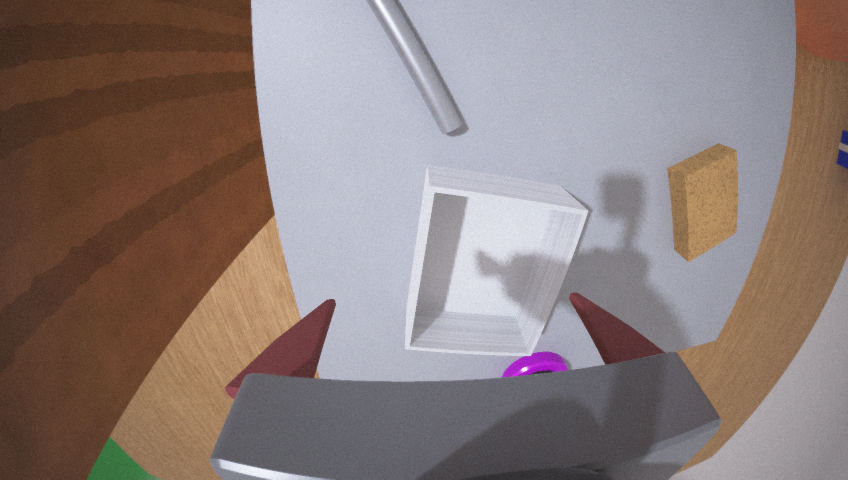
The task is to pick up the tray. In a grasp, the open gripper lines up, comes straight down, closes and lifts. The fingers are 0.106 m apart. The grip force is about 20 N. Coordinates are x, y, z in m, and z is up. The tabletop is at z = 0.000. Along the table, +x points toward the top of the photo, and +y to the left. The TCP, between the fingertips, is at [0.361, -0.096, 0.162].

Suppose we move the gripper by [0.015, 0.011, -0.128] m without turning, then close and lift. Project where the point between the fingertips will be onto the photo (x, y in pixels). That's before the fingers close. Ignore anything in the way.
[426, 180]

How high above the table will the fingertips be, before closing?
0.034 m

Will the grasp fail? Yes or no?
Yes

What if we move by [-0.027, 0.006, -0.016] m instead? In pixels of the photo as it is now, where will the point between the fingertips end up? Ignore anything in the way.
[439, 325]

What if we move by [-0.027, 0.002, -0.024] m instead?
[445, 315]

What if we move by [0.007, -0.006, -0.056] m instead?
[458, 231]

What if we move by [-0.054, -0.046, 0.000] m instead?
[534, 374]

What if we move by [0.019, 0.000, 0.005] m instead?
[460, 271]

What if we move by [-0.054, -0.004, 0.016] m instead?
[460, 404]

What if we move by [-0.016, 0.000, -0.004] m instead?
[454, 323]

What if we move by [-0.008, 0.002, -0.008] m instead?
[450, 304]
